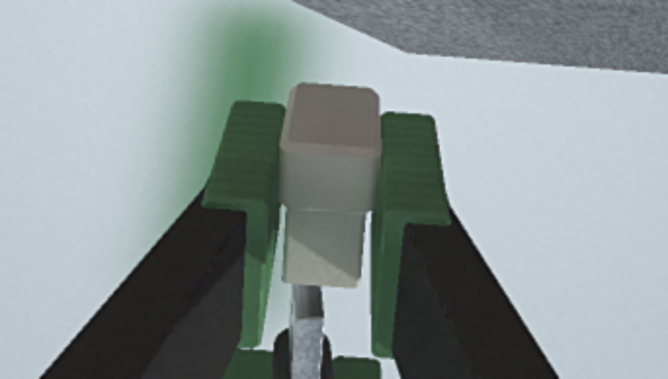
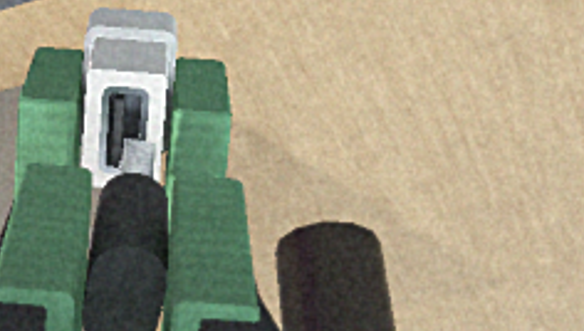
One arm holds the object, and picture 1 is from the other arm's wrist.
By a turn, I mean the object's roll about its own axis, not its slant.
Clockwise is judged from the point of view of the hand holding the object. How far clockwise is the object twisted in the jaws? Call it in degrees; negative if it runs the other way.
7
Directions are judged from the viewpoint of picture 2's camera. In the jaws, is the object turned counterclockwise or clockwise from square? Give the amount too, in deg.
clockwise, 7°
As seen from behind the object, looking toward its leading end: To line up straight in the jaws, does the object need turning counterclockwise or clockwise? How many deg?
counterclockwise, 7°
